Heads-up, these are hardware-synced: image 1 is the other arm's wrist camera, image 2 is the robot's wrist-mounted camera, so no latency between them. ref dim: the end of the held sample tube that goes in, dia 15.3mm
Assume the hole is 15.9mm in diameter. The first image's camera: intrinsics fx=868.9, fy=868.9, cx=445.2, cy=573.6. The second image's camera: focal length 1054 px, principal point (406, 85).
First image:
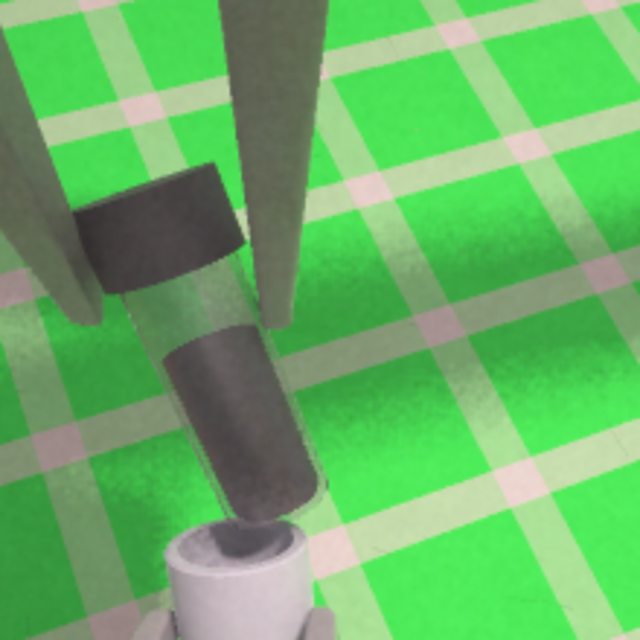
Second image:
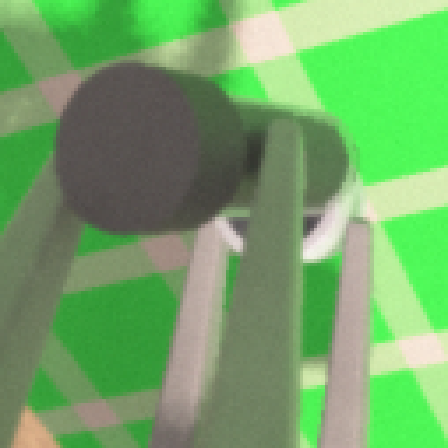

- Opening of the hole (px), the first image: (236, 542)
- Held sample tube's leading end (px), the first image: (280, 505)
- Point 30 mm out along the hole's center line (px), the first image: (206, 321)
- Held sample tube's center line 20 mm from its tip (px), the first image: (223, 374)
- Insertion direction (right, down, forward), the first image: [0.02, 0.89, 0.45]
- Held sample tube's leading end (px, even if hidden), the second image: (312, 162)
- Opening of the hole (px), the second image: (274, 194)
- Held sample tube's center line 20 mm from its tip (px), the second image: (240, 156)
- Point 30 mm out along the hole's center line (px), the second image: (217, 181)
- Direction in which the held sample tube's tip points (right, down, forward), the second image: [0.37, 0.10, 0.92]
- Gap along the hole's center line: 3.3 mm
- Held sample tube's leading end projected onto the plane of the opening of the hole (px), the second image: (317, 164)
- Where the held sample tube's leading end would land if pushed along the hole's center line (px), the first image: (282, 526)

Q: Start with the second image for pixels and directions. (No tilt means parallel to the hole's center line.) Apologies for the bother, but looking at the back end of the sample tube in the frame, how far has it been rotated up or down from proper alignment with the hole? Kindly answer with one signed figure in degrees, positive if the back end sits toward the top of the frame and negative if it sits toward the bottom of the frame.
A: -3°

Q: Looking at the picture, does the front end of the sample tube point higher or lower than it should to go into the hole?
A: higher

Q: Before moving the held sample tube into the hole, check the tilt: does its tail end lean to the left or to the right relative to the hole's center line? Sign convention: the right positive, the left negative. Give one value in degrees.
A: -16

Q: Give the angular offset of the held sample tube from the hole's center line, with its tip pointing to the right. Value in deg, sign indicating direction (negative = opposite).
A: 16

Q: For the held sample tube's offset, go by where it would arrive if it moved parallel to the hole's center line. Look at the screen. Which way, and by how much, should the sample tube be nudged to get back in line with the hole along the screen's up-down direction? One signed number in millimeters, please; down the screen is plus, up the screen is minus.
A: +4.5 mm

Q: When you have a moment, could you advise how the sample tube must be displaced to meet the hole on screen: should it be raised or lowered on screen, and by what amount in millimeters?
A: Lowered, 4.5 mm
